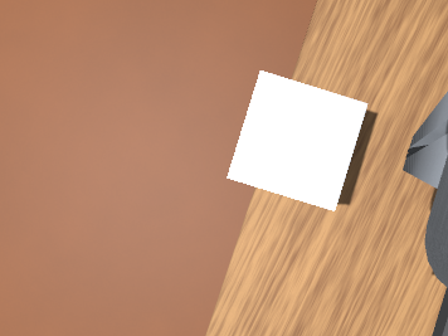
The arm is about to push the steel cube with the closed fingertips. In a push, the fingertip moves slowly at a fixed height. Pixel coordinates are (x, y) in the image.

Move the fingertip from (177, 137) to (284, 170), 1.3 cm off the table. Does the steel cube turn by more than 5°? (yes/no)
yes
